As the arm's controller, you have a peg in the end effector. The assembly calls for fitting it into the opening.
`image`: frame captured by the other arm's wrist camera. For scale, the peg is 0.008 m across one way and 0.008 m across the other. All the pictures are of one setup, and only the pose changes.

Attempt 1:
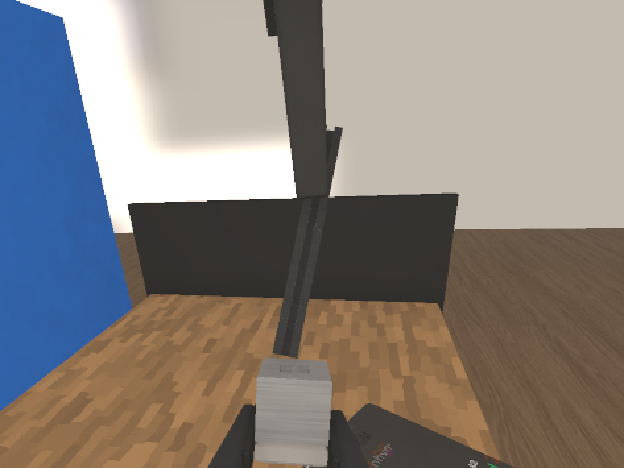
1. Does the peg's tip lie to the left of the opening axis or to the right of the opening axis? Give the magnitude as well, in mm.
left, 3.4 mm
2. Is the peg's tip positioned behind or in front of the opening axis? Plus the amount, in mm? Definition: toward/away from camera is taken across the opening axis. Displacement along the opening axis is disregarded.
behind, 2.5 mm
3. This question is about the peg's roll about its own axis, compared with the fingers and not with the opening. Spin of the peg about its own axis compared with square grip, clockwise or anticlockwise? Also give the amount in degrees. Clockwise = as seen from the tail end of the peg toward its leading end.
clockwise, 1°
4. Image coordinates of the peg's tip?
(284, 355)

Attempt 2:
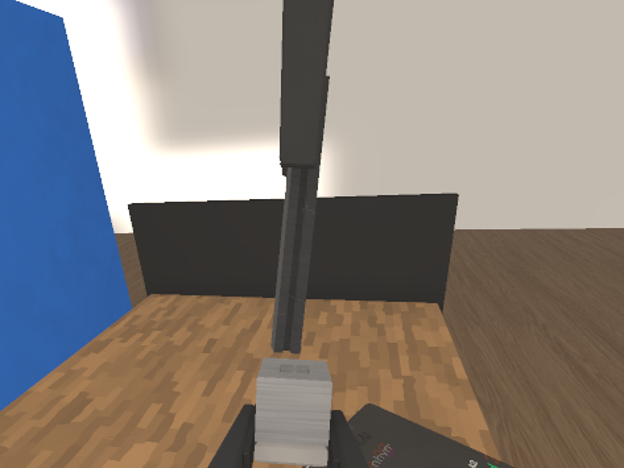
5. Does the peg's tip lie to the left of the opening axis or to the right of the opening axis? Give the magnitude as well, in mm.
left, 3.3 mm
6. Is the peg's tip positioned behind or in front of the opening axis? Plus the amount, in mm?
in front, 2.8 mm
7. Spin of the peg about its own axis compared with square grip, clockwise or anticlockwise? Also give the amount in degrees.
anticlockwise, 11°
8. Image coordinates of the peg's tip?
(284, 349)

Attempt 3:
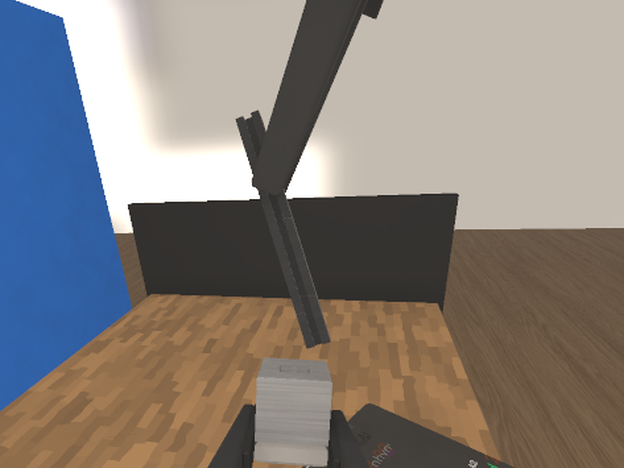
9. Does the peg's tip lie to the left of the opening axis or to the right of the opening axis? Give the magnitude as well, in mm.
right, 7.4 mm
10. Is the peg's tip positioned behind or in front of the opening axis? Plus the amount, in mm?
behind, 7.0 mm
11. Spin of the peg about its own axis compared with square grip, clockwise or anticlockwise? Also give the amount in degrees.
0°
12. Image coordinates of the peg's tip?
(319, 343)

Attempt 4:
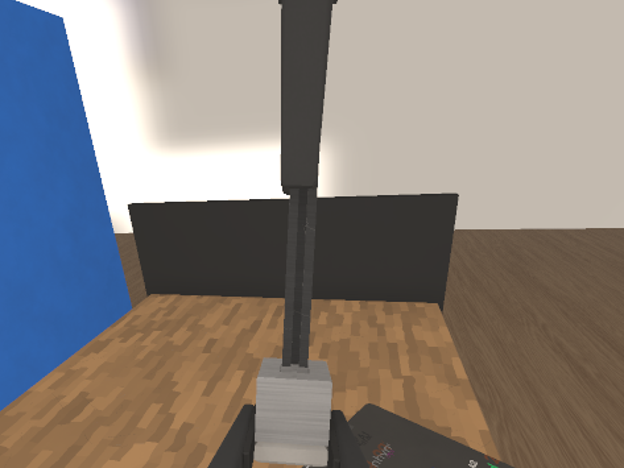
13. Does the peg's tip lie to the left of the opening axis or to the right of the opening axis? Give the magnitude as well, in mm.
0.0 mm
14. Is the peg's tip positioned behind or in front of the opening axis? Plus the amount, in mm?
0.0 mm
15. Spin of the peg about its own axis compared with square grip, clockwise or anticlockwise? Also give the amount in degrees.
0°
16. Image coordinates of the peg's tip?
(294, 363)

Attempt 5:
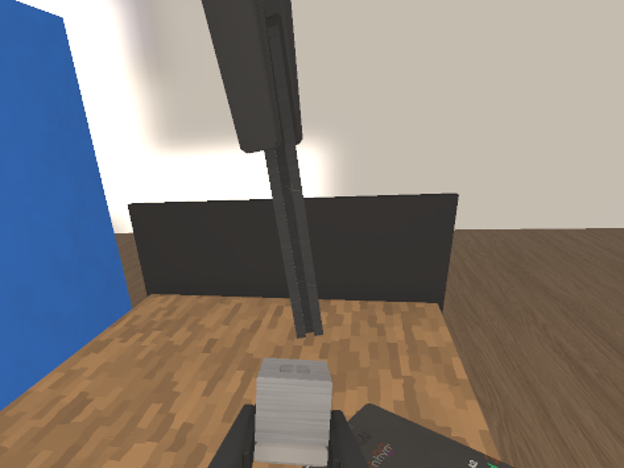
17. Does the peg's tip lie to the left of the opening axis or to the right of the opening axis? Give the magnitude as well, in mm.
right, 4.0 mm
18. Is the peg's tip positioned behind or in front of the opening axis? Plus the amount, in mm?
in front, 1.8 mm
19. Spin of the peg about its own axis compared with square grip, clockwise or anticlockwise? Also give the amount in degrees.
anticlockwise, 20°
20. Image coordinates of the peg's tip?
(309, 331)

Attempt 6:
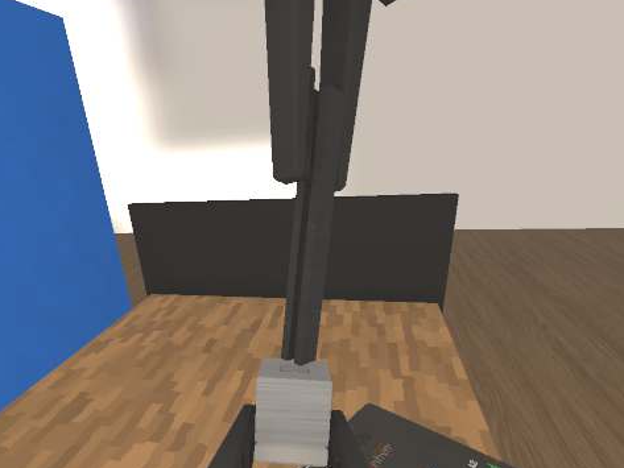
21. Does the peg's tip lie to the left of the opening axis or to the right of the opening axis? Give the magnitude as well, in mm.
right, 1.0 mm
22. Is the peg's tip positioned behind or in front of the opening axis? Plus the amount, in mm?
behind, 0.8 mm
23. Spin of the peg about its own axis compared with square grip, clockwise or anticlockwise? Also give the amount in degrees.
anticlockwise, 10°
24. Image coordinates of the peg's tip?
(298, 359)

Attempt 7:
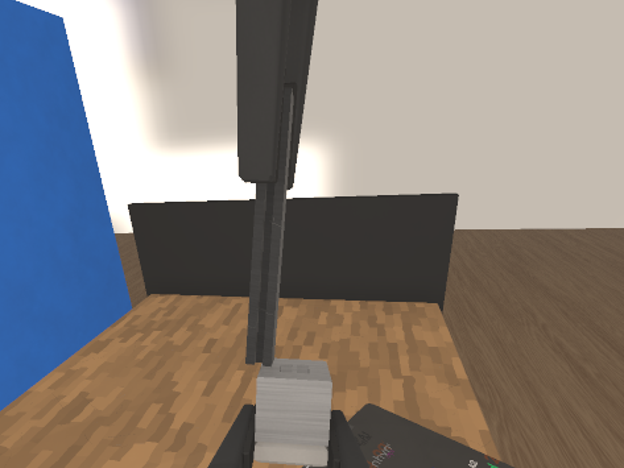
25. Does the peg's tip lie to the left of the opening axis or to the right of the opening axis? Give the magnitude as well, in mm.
left, 10.9 mm
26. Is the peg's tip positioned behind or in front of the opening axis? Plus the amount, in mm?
in front, 1.8 mm
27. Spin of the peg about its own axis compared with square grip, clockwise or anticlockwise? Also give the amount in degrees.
anticlockwise, 13°
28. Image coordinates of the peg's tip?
(260, 361)

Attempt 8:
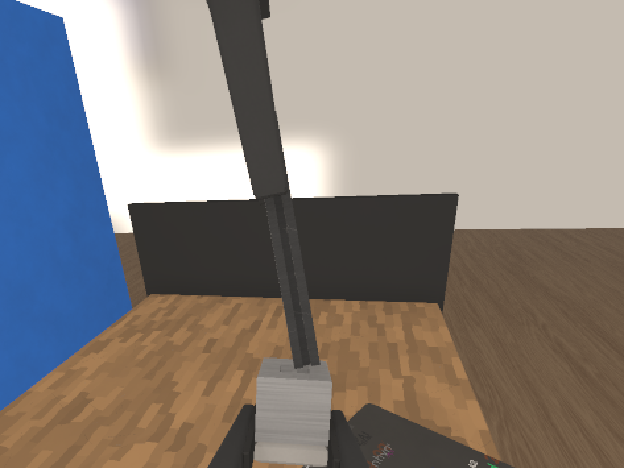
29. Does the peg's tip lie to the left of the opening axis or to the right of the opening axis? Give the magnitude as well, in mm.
right, 3.7 mm
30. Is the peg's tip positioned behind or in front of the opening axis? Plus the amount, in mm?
in front, 0.5 mm
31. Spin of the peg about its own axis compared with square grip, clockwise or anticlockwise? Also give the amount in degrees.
anticlockwise, 4°
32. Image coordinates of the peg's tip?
(306, 364)
